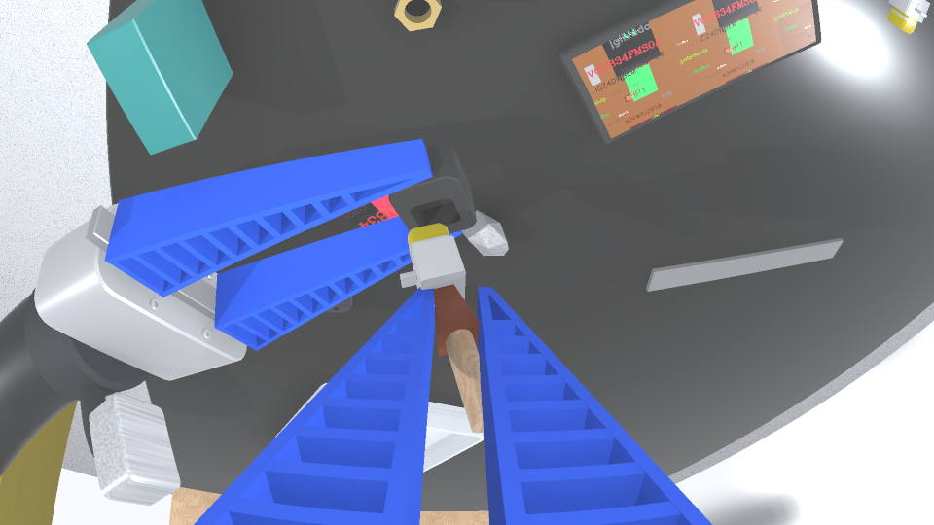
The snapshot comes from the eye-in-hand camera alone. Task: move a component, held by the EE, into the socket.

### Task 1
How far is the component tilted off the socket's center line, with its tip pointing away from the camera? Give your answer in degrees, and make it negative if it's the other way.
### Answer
2
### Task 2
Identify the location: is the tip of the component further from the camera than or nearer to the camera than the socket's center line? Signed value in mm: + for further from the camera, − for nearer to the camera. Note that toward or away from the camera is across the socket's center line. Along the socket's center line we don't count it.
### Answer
-2.5
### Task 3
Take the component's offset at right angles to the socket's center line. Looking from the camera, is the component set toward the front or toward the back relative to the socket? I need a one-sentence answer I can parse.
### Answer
It is set toward the front.
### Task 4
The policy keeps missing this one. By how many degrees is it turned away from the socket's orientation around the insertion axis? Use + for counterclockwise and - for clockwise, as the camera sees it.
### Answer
-17°
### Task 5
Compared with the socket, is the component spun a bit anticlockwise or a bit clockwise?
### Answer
clockwise
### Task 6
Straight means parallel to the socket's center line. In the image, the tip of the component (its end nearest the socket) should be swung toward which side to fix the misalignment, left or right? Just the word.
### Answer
right
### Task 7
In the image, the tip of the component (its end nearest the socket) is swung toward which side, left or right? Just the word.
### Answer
left
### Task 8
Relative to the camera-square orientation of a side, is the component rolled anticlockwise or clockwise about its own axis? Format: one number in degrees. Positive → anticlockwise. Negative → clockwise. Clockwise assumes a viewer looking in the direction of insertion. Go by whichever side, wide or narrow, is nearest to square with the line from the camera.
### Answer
-7
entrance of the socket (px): [435, 215]
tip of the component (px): [426, 235]
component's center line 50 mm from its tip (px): [466, 365]
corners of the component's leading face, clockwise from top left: [409, 229], [441, 222], [442, 241], [411, 248]
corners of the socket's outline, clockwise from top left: [408, 209], [450, 197], [462, 221], [422, 231]
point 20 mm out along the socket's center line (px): [441, 261]
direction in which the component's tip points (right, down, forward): [-0.28, -0.80, 0.52]
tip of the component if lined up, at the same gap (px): [438, 238]
